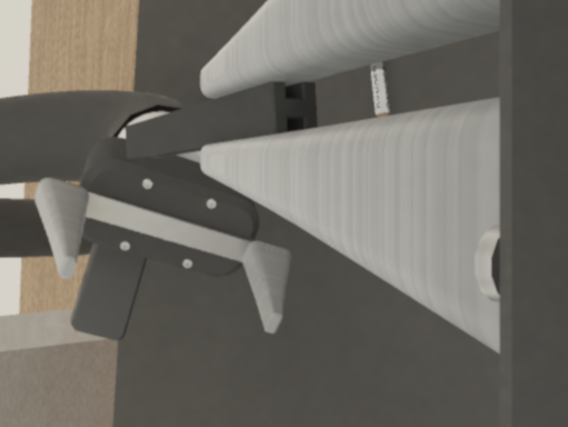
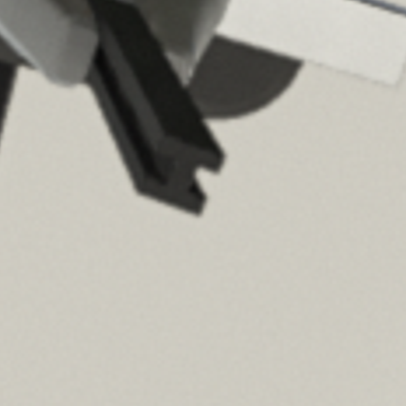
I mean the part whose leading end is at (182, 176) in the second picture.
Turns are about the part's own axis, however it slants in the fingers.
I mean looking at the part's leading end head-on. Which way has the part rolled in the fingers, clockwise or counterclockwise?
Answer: clockwise
